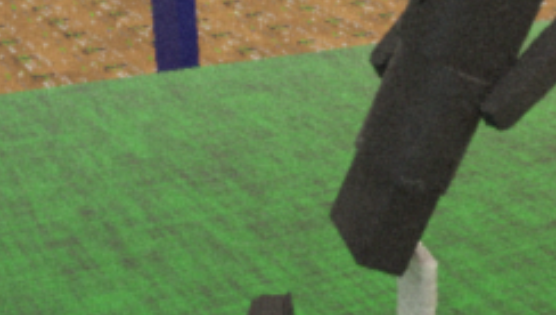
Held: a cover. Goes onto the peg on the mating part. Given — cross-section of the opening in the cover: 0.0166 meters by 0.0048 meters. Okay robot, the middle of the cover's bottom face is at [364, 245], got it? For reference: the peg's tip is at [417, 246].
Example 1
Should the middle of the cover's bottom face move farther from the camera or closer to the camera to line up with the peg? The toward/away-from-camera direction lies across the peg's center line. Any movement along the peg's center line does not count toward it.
farther

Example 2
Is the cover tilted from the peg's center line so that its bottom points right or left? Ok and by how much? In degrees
left, 23 deg

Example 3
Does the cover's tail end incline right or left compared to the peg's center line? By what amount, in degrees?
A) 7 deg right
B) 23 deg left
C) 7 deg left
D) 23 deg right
D

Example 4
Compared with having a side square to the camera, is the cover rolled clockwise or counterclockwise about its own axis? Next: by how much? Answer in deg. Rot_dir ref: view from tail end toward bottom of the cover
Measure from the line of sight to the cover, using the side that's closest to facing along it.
counterclockwise, 25 deg

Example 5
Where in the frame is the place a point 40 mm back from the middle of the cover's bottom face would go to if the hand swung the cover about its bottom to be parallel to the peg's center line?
[363, 37]

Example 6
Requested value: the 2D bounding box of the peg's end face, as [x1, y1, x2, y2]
[401, 231, 433, 261]

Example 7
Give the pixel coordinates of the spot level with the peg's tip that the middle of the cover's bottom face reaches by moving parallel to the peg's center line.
[364, 256]

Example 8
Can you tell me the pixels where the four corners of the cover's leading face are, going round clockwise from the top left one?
[326, 214], [371, 227], [403, 278], [356, 265]

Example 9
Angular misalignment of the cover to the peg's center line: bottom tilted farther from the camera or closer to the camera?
closer

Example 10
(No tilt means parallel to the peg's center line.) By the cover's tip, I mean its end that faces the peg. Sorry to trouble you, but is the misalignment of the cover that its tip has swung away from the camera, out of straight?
No

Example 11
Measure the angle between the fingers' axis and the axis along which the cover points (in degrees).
35 deg

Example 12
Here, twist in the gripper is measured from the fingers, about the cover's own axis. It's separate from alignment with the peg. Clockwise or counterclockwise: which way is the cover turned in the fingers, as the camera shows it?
clockwise

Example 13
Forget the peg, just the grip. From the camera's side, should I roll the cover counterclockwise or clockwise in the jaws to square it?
counterclockwise

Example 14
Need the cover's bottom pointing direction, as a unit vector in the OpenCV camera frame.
[-0.41, 0.87, 0.27]

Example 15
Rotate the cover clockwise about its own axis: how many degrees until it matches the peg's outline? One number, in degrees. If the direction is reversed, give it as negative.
-1

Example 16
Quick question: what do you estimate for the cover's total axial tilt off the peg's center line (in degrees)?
24 deg
